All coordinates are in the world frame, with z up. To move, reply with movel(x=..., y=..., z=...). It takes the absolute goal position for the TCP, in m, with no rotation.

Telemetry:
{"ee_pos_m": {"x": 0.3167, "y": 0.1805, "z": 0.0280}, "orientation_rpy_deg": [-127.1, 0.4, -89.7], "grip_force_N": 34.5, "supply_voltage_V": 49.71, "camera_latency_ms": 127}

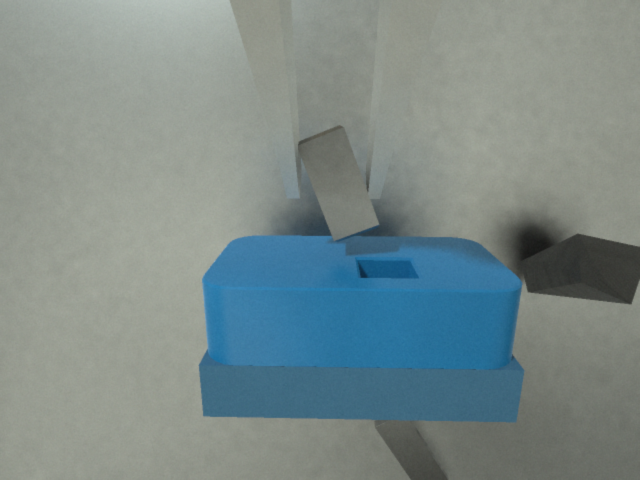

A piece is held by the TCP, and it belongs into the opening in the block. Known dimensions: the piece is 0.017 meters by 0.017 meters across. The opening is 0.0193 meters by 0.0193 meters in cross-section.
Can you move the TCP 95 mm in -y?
movel(x=0.3167, y=0.0855, z=0.0280)
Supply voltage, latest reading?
49.71 V
